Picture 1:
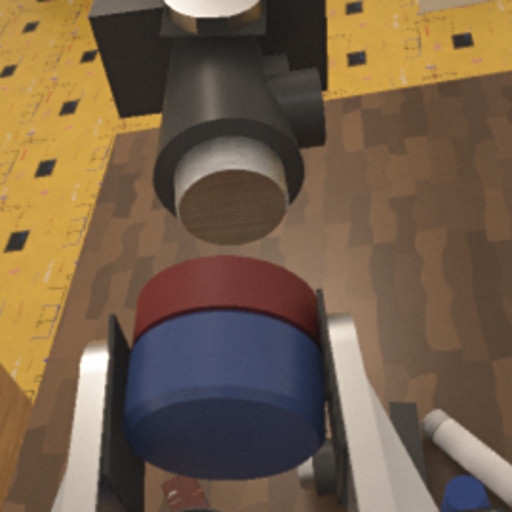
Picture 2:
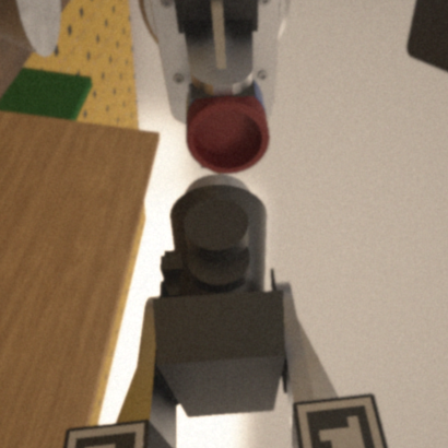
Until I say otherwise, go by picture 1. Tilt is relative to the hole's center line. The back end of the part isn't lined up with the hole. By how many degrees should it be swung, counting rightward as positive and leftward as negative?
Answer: +6°
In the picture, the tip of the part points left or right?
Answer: right
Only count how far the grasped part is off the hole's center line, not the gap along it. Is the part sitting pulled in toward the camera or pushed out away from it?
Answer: Pushed out away from the camera, 5.0 mm.
